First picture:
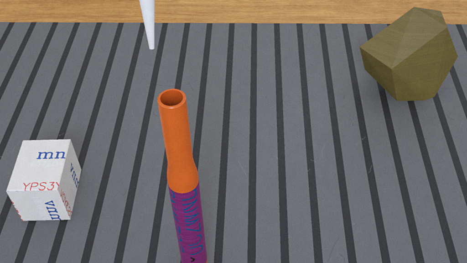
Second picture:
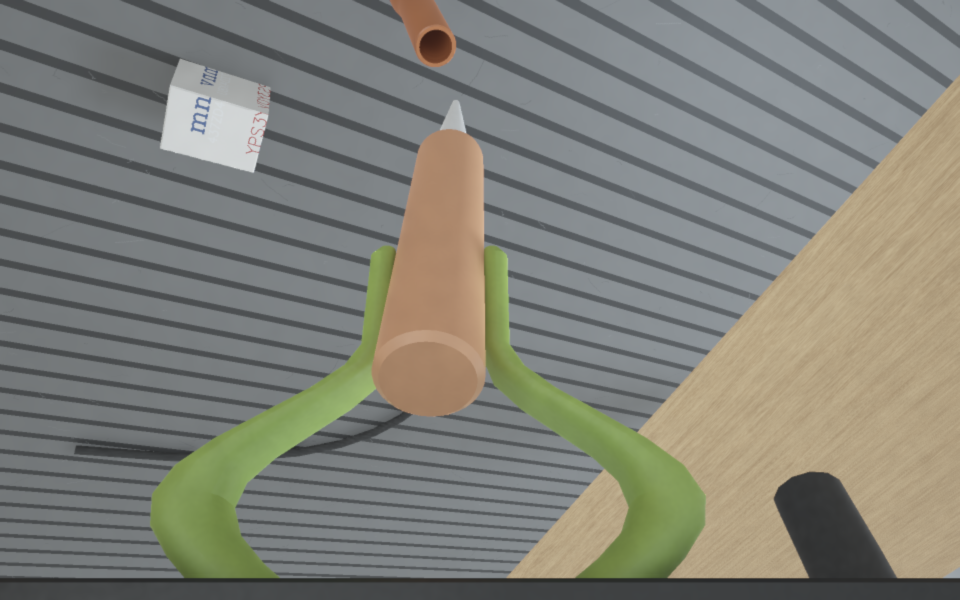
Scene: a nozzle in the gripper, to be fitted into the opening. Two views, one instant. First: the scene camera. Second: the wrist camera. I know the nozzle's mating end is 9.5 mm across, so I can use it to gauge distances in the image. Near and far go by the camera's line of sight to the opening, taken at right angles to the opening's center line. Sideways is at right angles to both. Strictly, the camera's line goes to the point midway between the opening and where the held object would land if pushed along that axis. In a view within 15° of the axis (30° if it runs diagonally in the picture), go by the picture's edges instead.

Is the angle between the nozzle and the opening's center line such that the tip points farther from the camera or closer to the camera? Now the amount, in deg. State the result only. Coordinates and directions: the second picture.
farther, 11 degrees
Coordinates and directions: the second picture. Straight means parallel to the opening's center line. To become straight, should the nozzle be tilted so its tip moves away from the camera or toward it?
It should be tilted so its tip moves toward the camera.
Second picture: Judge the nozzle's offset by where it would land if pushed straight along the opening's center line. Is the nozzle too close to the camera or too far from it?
Too far
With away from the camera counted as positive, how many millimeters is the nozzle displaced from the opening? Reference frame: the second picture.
5.0 mm
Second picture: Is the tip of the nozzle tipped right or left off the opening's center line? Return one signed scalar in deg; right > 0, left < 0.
9
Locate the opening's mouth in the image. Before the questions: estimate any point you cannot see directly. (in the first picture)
(171, 97)
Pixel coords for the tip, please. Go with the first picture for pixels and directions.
(151, 48)
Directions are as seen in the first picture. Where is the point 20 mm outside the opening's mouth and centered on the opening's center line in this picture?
(166, 62)
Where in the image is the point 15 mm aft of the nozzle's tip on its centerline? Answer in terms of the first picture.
(148, 11)
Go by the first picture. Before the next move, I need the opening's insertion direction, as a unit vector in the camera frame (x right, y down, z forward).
[0.02, 0.68, 0.73]
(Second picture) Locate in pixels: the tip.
(455, 103)
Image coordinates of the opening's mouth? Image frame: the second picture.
(435, 46)
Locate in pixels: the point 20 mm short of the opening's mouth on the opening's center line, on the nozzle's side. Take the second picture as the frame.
(447, 71)
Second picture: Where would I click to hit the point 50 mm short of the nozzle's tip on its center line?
(448, 178)
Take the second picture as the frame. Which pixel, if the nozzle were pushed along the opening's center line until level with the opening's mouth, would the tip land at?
(438, 64)
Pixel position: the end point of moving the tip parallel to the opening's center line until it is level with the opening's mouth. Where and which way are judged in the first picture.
(160, 102)
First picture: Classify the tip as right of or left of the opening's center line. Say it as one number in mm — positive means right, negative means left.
-4.9
